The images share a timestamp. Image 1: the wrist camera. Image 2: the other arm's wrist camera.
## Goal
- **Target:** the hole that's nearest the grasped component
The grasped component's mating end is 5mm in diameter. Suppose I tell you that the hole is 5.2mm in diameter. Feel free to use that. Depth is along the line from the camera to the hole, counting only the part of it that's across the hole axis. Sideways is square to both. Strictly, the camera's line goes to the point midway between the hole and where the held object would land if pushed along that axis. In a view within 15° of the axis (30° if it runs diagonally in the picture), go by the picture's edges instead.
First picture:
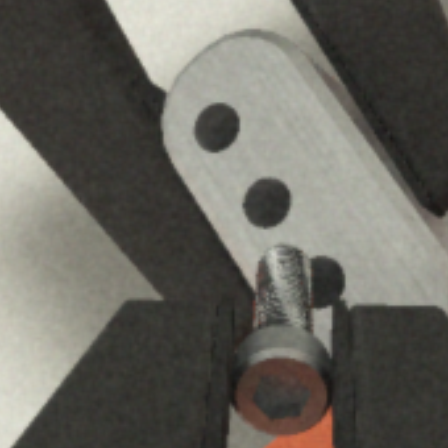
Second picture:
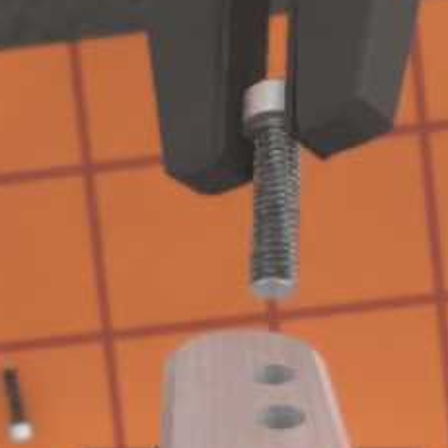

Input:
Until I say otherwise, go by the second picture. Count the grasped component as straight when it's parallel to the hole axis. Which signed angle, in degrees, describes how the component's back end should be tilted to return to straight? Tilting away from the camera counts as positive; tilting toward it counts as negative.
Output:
-41°
